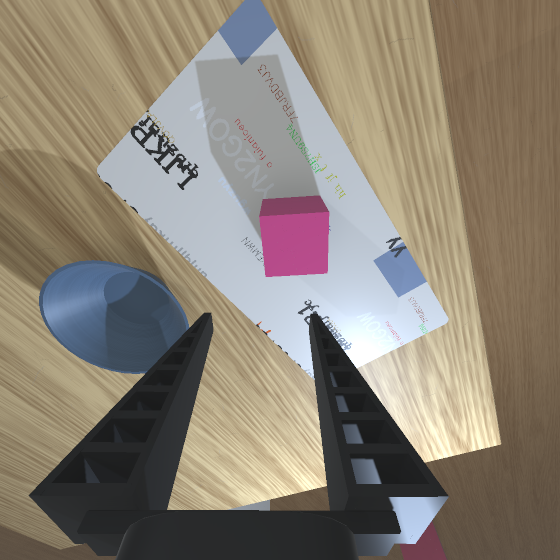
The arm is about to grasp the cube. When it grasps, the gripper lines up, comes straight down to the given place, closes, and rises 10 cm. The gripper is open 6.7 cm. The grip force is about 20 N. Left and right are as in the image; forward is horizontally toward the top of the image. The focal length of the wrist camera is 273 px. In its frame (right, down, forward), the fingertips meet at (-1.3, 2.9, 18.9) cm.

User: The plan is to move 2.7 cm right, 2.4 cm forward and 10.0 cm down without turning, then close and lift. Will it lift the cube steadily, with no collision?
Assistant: Yes

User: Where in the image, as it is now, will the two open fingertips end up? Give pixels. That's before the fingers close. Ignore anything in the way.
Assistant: (258, 235) and (328, 237)
